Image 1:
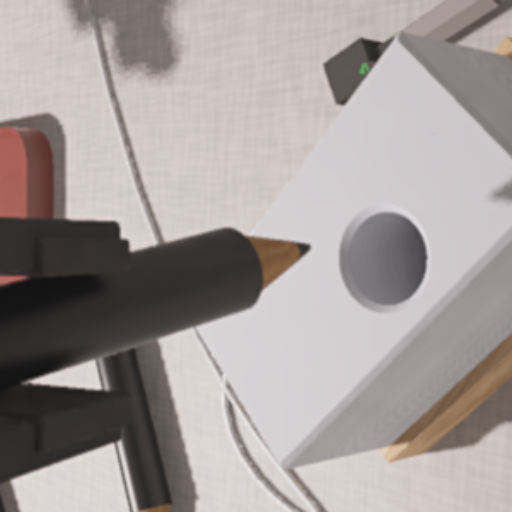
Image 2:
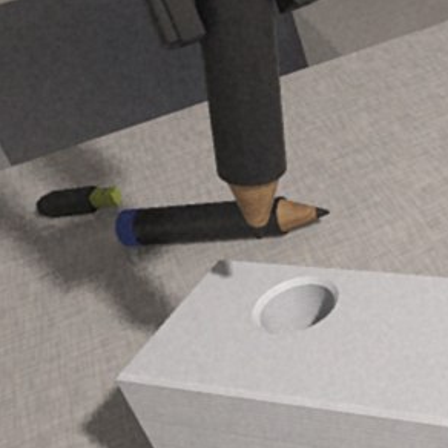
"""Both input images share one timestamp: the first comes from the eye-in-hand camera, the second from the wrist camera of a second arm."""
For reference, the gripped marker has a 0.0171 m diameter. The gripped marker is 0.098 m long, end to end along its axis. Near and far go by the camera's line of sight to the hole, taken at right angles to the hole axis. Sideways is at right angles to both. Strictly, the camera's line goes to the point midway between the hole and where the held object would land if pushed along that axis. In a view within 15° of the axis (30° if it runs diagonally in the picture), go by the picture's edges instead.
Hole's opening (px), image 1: x=382, y=258
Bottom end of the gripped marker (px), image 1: x=308, y=247
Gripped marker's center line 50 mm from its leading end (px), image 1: x=111, y=304
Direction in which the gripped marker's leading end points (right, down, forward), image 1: [0.82, -0.21, 0.53]
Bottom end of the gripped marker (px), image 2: x=259, y=237
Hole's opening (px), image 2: x=295, y=304
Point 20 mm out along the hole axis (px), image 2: x=274, y=247
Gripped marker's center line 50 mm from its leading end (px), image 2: x=240, y=60
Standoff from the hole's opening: 24.6 mm
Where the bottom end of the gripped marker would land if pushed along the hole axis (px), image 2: x=286, y=308
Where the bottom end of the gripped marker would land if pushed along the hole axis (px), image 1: x=381, y=246
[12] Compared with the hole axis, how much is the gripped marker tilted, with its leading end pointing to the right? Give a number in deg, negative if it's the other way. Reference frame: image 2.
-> -12
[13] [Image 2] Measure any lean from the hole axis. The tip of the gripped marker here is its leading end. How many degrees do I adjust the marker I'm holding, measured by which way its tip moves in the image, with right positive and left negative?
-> 12°
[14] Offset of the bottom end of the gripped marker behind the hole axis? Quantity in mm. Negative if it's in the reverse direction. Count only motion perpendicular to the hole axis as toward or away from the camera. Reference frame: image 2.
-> -0.4
